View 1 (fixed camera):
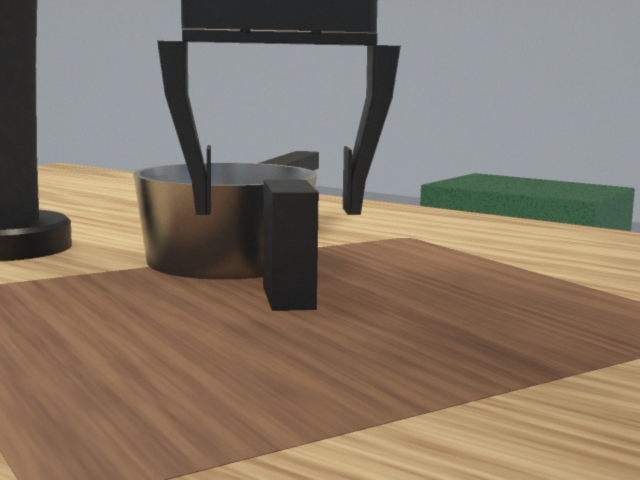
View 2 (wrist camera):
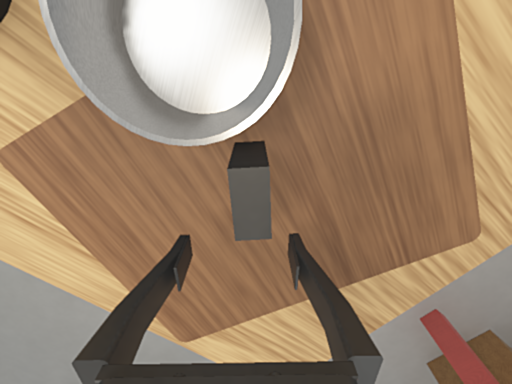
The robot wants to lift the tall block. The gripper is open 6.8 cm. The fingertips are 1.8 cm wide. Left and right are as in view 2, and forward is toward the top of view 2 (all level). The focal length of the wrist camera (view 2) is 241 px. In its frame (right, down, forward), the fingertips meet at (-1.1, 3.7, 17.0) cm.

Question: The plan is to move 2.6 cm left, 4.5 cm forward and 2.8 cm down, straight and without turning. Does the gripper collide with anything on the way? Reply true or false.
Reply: true
